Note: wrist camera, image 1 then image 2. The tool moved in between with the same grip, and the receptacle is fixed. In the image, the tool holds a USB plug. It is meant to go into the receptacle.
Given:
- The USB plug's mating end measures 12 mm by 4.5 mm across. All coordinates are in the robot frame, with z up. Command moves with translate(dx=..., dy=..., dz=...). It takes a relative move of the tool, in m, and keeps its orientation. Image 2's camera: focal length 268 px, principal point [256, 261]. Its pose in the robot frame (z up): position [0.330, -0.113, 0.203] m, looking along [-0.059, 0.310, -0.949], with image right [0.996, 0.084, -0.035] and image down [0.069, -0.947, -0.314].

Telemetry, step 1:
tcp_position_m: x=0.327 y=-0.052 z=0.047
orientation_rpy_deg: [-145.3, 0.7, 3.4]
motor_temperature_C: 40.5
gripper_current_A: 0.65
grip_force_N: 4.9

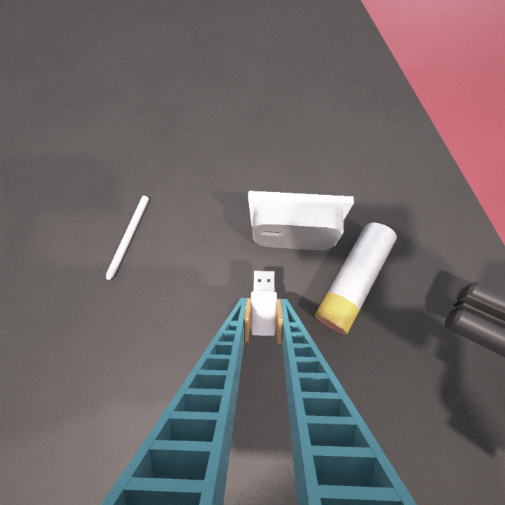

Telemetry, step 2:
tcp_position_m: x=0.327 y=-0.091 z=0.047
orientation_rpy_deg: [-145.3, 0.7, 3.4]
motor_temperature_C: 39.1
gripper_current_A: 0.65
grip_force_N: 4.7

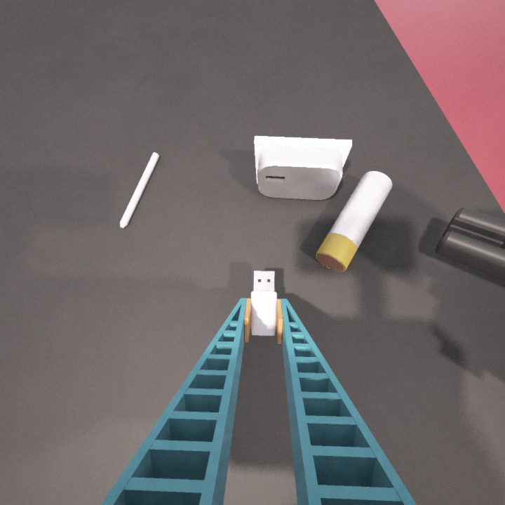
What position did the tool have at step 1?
x=0.327 y=-0.052 z=0.047

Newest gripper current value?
0.65 A
